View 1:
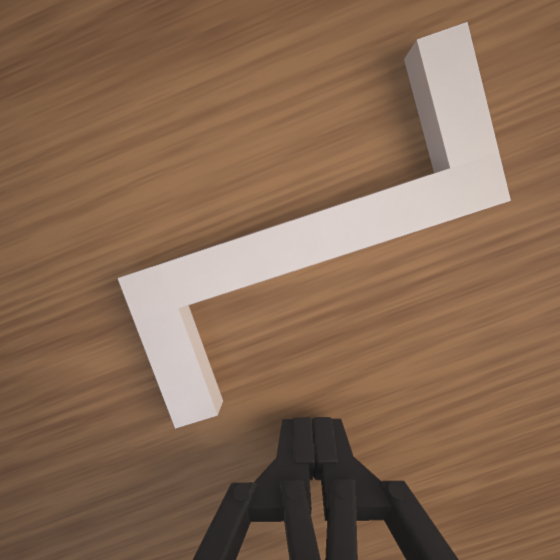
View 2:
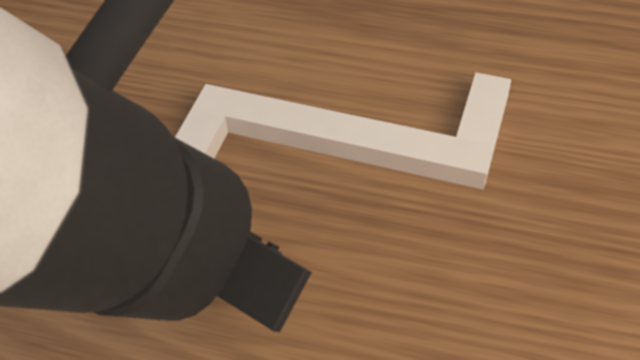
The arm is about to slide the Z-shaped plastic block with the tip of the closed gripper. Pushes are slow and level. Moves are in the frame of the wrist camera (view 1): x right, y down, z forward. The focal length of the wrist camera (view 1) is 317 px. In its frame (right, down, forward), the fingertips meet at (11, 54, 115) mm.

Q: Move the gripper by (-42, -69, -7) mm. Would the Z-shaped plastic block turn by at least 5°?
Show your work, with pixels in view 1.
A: The push goes from (311, 427) to (191, 234).
In view 1, it goes mostly up.
The center of mass is at (309, 240).
The push's line passes left of the center of mass.
Pushing up, left of the center of mass, turns it clockwise.
Answer: Yes
